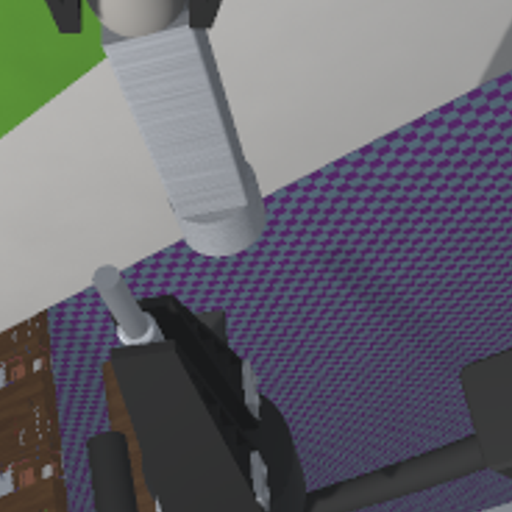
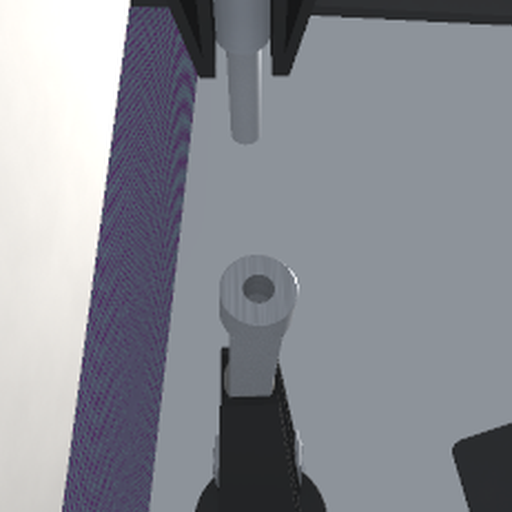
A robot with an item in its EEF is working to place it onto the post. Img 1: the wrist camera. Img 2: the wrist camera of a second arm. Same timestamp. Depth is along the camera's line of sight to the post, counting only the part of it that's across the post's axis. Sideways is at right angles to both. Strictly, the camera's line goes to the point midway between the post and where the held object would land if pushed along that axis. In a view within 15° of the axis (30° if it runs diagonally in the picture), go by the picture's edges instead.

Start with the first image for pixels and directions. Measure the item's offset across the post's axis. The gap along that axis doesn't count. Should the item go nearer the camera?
No
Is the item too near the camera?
Yes
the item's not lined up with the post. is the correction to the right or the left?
to the left
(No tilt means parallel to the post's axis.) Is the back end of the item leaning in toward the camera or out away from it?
away
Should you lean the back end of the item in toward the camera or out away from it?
toward
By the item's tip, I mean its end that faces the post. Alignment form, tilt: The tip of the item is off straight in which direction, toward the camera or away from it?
The tip is off straight by 3.5° toward the camera.
